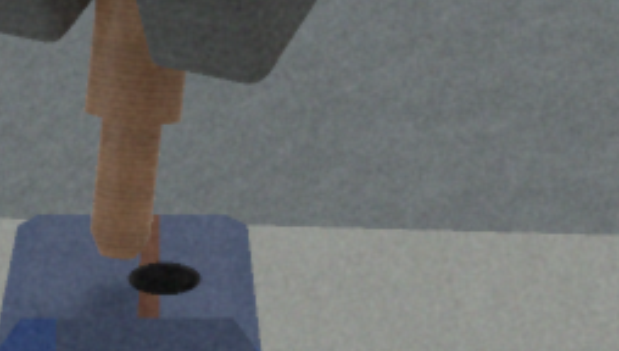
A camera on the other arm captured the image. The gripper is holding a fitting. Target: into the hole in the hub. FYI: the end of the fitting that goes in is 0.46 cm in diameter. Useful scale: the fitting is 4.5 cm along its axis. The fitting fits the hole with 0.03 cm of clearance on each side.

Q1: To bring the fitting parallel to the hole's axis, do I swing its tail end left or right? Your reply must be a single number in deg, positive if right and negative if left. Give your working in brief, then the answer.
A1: Tip at [117, 254]
10 mm back along its center line: [131, 127]
If it were straight, that would be at [116, 134]
The difference has a component of 14.9 px right
At about 13.25 px/mm, that's 14.9 / 13.25 = 1.1 mm
Its tail end leans asin(1.1 / 10) = 6° that way, so its tip points left
Answer: -6

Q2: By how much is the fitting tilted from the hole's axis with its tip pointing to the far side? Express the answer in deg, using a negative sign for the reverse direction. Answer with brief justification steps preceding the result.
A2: If it were straight, the fitting would be seen about 64° from end-on
It's seen about 78° from end-on
Its tail end leans 78 - 64 = 14° to the far side, so its tip points to the near side
Answer: -14

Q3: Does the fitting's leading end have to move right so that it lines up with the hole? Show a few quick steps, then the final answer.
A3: Tip at [117, 254], hole at [164, 278]
Gap along the axis ≈ 2.4 mm
Pushed straight in, it lands at [118, 281]
Its miss has a component of 46.2 px left
Scale that way ≈ 12.77 px/mm
Offset = 46.2 / 12.77 = 3.6 mm
Answer: Yes

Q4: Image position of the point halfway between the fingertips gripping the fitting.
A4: [135, 12]

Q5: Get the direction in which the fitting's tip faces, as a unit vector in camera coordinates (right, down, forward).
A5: [-0.11, 0.97, 0.21]

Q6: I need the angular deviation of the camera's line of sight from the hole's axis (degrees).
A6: 63

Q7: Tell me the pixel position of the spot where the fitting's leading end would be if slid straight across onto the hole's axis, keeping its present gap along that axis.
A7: [164, 251]
